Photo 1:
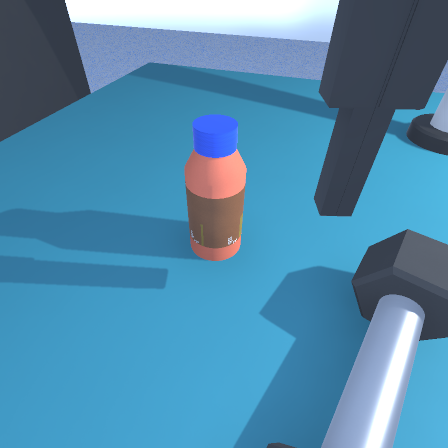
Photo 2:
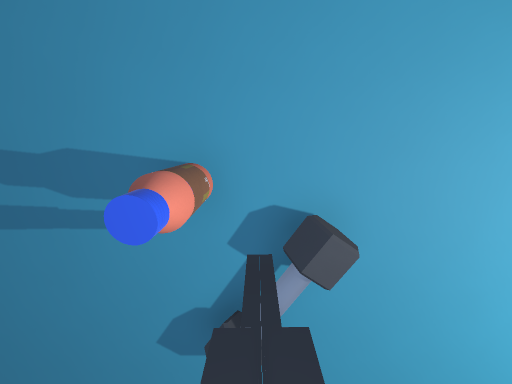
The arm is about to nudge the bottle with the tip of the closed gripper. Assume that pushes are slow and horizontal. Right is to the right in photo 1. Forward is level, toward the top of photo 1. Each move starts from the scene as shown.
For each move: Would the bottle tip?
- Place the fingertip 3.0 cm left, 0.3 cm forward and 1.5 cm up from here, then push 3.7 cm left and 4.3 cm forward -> Yes.
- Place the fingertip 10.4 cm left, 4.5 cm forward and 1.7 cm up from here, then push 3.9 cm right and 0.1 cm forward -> Yes.
